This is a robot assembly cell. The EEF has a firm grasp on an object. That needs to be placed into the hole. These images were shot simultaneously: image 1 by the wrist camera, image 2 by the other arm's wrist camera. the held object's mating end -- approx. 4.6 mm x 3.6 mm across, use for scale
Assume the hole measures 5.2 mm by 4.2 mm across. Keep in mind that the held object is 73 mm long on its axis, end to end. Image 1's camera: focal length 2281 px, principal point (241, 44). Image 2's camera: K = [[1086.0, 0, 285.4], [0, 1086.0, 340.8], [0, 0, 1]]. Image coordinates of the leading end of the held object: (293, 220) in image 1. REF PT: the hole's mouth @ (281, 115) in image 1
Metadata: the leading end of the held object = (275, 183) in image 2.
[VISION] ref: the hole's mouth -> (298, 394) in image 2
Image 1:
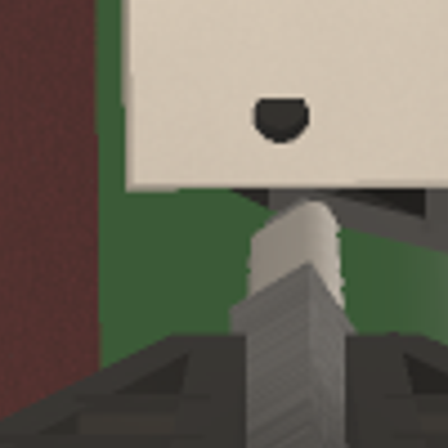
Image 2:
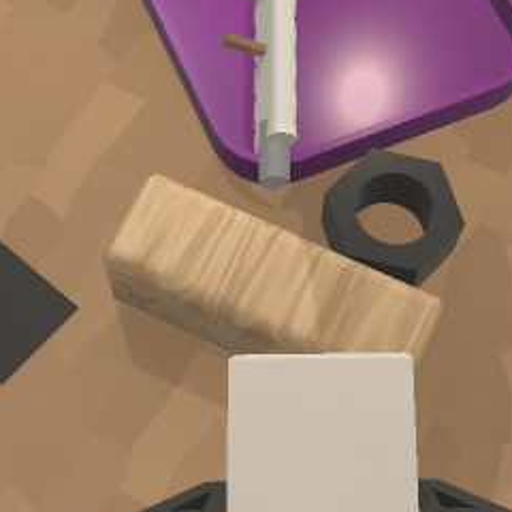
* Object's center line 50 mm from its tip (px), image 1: (295, 412)
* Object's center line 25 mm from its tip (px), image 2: (275, 25)
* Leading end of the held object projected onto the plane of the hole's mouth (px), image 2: (276, 393)
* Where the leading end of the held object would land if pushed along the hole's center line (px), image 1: (292, 145)
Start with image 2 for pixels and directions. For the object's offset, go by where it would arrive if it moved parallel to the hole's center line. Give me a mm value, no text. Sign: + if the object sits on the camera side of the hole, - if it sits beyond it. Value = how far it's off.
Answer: 1
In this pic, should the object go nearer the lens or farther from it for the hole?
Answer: Farther
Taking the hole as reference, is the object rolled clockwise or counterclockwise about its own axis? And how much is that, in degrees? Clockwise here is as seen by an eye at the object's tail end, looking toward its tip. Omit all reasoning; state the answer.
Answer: Counterclockwise, 32°
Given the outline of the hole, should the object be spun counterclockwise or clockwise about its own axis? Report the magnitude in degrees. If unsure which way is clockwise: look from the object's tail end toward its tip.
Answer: Clockwise, 32°
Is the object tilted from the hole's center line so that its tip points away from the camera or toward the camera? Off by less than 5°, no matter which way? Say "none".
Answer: none
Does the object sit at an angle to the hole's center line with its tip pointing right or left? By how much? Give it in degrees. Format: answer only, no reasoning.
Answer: 0°
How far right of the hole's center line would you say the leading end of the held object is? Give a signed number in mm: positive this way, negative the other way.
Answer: -3
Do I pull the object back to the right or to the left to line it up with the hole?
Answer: right
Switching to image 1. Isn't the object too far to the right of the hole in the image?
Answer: Yes
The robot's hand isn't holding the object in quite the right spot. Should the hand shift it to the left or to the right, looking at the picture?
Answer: It should shift it to the left.
